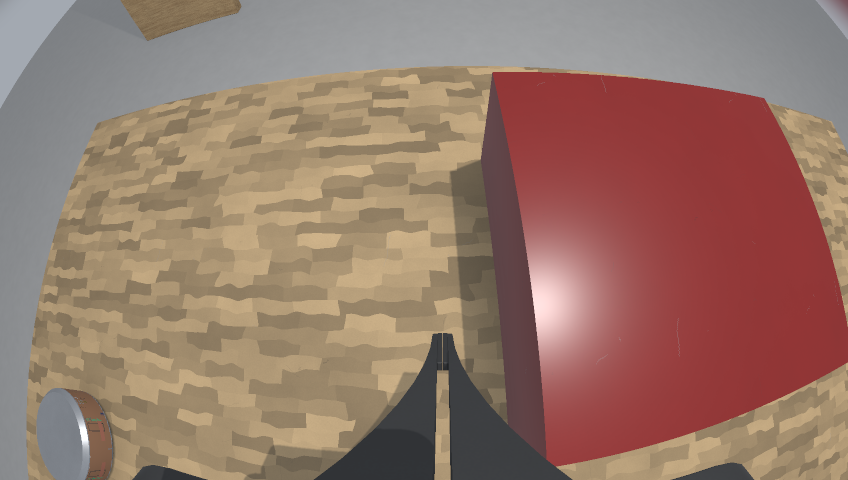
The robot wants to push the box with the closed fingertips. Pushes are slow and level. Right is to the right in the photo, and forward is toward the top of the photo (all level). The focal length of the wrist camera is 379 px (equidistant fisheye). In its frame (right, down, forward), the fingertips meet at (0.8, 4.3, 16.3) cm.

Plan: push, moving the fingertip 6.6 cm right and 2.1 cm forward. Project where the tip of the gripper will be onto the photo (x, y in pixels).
(580, 285)

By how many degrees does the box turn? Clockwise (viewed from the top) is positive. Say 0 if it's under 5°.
0

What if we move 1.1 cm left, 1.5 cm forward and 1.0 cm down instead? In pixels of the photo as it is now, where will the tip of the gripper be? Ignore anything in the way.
(419, 308)

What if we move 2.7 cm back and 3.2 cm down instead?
(442, 396)
